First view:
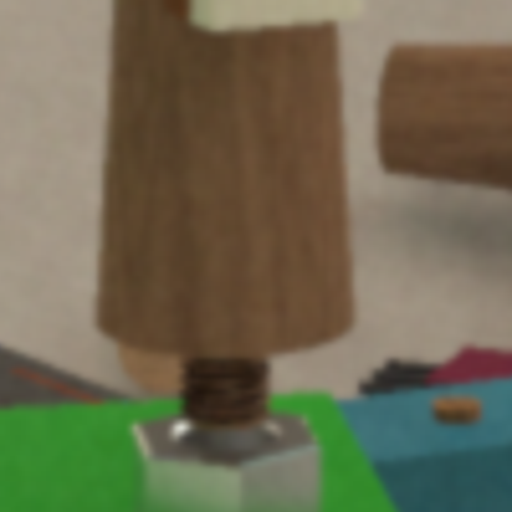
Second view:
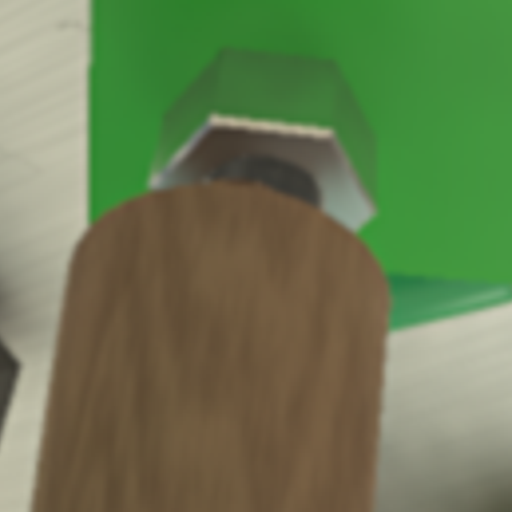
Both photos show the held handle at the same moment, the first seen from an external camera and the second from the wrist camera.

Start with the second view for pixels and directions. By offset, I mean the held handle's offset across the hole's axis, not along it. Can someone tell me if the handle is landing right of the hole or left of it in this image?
It's landing left of it.

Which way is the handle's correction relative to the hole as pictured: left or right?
Right

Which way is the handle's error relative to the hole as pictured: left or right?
Left
